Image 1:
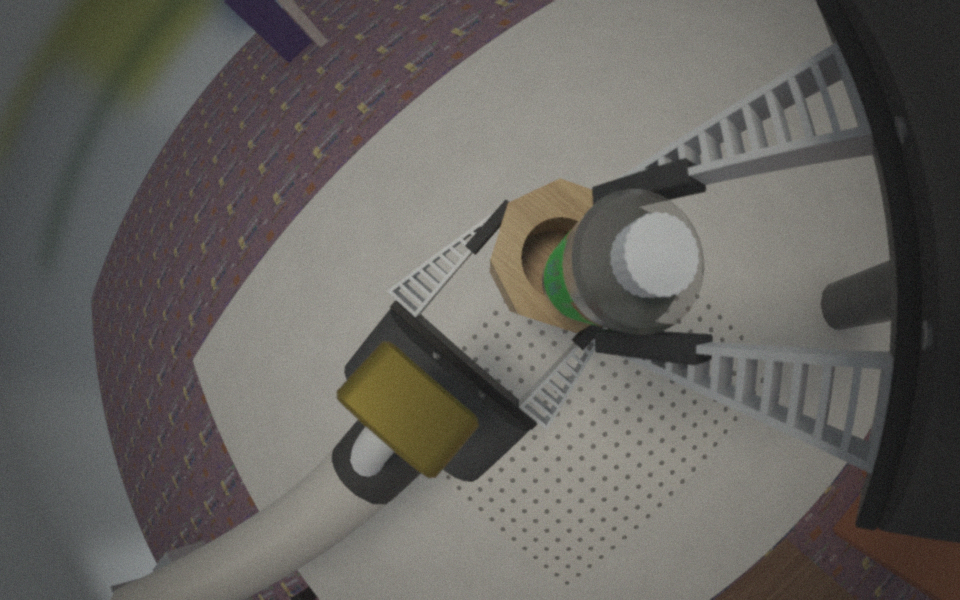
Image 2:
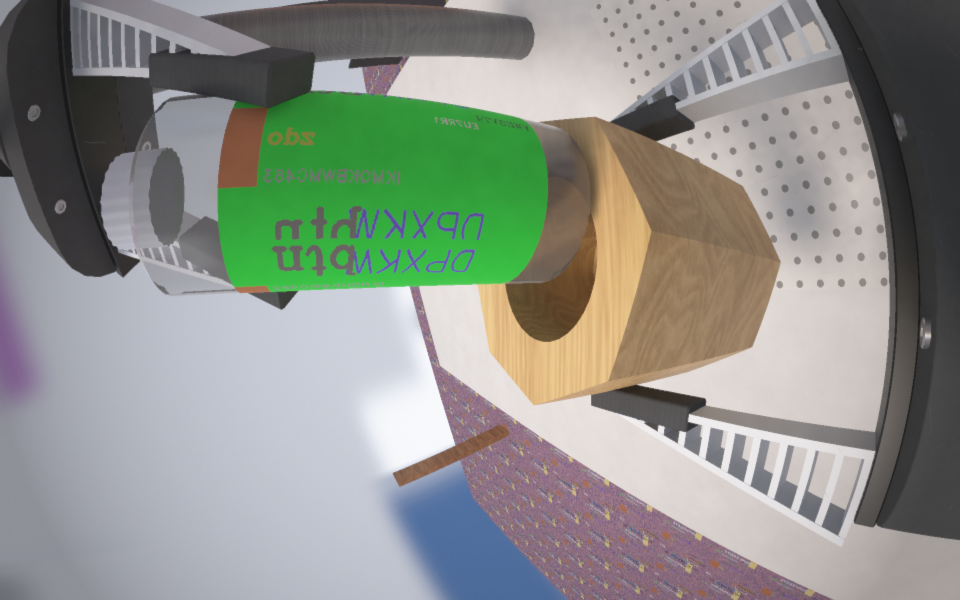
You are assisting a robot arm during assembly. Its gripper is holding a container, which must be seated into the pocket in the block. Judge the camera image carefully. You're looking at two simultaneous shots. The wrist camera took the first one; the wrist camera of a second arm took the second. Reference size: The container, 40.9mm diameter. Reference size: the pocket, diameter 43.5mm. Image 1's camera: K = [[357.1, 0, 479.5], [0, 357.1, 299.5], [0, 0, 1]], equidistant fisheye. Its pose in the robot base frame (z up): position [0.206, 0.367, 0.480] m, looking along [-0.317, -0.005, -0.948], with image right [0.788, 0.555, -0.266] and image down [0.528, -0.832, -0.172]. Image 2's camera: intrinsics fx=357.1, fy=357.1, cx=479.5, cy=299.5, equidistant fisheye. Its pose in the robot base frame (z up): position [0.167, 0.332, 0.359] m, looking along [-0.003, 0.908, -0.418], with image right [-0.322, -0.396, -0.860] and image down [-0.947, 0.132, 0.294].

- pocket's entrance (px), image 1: [563, 258]
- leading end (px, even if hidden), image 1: [580, 280]
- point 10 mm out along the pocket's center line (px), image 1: [567, 255]
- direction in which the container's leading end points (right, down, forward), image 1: [0.08, 0.01, 1.00]
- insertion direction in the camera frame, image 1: [0.02, 0.01, 1.00]
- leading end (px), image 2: [542, 204]
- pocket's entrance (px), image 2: [541, 258]
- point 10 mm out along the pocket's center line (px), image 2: [508, 256]
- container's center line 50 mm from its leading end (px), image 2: [340, 190]
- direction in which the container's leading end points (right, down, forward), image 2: [0.90, -0.04, 0.43]
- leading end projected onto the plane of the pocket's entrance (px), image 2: [545, 204]
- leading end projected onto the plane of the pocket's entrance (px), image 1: [580, 280]
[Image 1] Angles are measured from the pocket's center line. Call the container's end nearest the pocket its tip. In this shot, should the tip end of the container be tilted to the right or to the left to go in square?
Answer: It should be tilted to the left.
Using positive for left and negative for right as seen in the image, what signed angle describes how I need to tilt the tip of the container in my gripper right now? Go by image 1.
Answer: 3°
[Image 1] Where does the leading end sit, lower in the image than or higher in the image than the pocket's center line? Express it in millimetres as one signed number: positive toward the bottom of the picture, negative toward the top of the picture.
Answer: 11
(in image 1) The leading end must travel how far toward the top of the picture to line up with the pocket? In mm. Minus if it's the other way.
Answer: 11
